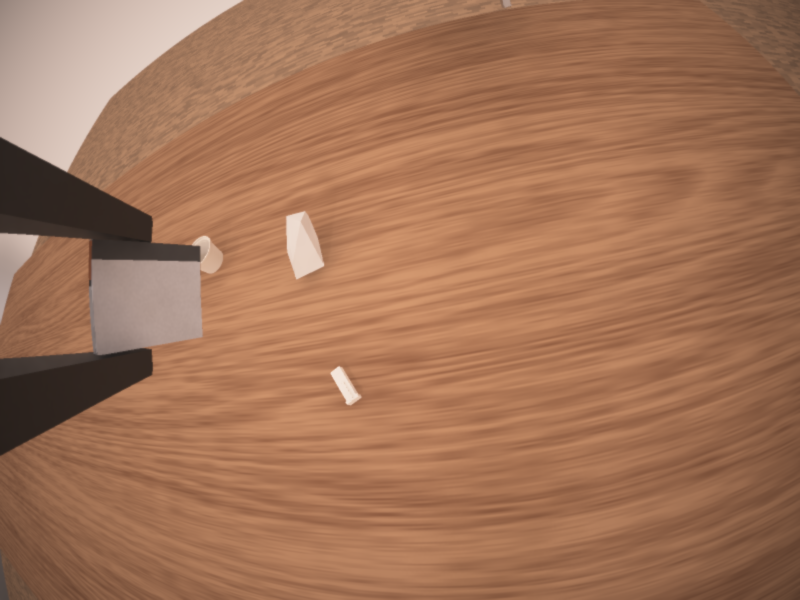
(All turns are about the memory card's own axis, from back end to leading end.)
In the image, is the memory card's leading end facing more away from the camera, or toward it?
away
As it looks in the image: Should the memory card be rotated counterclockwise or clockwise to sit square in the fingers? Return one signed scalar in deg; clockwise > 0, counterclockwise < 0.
0
